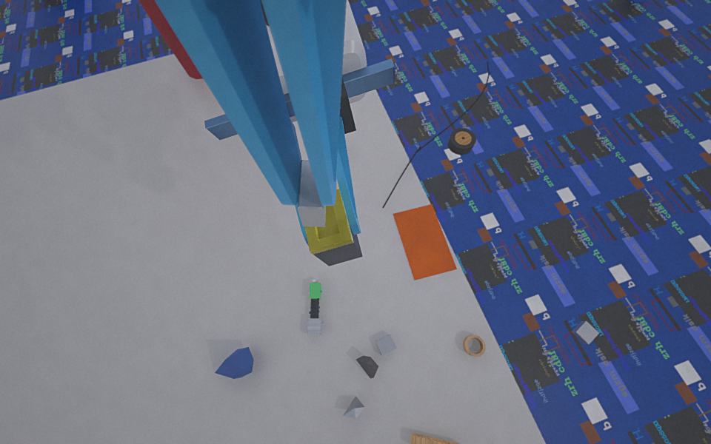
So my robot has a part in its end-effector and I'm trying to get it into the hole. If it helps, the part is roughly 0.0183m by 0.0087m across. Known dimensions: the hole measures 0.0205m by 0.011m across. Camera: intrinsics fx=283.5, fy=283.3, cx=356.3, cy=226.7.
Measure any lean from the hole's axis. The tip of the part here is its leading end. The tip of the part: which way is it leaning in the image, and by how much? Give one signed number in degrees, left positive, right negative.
13.9°
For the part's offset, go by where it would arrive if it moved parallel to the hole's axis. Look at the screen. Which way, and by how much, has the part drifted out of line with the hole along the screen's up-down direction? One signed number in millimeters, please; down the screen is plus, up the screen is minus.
+2.9 mm
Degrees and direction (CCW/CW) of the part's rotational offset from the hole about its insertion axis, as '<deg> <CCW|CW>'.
14.5 CW
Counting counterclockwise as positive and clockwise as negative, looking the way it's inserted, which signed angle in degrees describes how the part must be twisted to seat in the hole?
14.5°
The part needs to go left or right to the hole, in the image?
Left
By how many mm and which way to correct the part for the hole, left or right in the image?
2.1 mm left
